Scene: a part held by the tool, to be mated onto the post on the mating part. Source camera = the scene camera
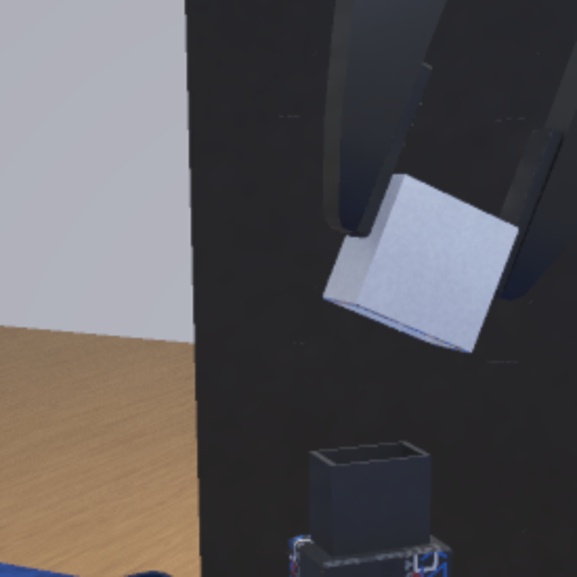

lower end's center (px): [396, 325]
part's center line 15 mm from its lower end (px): [427, 242]
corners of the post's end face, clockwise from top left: [309, 451], [405, 441], [431, 455], [331, 466]
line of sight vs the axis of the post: 75°
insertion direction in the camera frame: [0.00, 0.97, 0.24]
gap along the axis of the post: 23.1 mm
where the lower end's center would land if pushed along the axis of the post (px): [394, 457]
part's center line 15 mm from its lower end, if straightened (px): [396, 236]

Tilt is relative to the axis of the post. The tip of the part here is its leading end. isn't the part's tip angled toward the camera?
yes

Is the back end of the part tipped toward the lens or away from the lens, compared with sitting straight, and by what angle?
Away from the lens, 13°

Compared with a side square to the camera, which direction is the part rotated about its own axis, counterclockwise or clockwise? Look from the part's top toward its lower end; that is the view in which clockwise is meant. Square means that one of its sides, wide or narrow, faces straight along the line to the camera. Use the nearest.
counterclockwise

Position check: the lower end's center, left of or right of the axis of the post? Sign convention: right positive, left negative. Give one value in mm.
+4.3

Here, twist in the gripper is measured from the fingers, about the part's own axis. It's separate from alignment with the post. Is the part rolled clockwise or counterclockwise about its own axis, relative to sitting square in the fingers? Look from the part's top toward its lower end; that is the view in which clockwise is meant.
counterclockwise

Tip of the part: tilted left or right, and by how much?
Left by 21°

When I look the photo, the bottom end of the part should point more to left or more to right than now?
right
